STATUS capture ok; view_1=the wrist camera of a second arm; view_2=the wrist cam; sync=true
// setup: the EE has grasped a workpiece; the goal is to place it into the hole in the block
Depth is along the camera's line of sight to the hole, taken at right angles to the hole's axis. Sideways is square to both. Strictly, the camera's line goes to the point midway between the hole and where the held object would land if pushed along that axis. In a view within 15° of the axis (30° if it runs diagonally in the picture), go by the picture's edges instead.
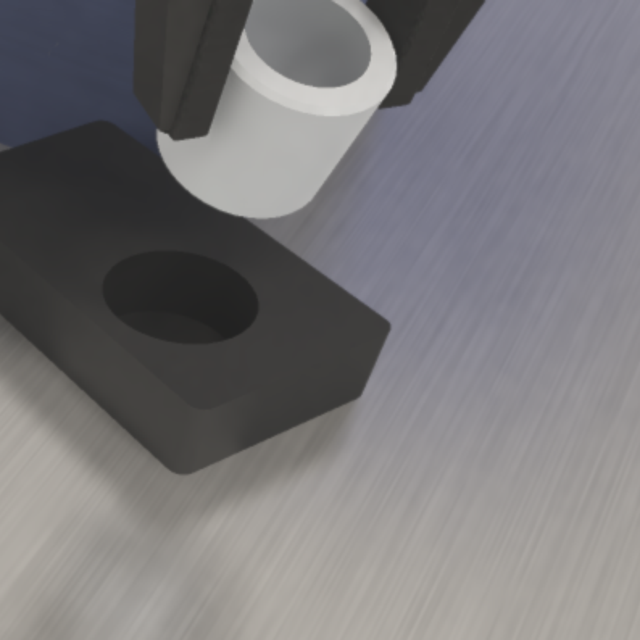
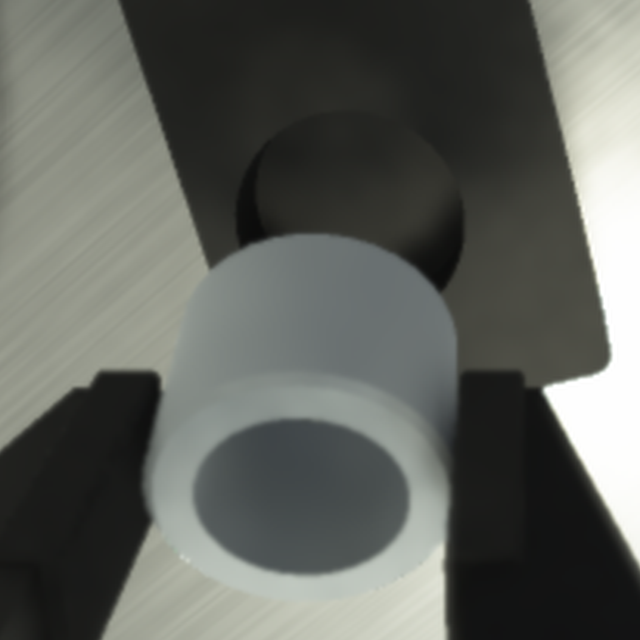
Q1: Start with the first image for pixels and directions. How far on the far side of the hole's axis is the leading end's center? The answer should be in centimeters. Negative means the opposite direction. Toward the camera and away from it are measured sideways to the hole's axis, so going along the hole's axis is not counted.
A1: -0.4
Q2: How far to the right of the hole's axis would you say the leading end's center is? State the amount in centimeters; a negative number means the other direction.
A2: 0.4
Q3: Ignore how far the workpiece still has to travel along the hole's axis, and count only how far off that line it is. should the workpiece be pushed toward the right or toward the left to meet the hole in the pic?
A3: toward the left
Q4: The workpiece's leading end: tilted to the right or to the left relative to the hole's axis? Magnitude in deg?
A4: 13 degrees left
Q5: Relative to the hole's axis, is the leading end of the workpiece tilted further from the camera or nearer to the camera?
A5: further
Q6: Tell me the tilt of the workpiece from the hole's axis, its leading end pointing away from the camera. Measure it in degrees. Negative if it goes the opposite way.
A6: 13
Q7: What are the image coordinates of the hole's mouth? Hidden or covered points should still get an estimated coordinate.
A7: [179, 295]
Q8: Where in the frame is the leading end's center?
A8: [240, 148]
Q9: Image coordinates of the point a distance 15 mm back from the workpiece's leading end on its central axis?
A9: [279, 84]
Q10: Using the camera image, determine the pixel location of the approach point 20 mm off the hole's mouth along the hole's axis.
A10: [203, 210]
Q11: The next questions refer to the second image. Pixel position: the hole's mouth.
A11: [350, 224]
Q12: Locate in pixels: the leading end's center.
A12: [320, 349]
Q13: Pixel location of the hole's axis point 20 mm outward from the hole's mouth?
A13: [331, 266]
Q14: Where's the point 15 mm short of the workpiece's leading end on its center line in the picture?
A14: [310, 435]
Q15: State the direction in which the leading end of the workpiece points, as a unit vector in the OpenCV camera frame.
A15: [-0.07, -0.59, 0.81]
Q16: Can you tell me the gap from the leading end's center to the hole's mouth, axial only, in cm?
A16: 3.6
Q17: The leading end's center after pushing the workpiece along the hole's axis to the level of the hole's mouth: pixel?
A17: [355, 261]
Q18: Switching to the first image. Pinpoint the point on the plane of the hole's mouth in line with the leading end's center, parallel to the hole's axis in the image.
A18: [193, 310]
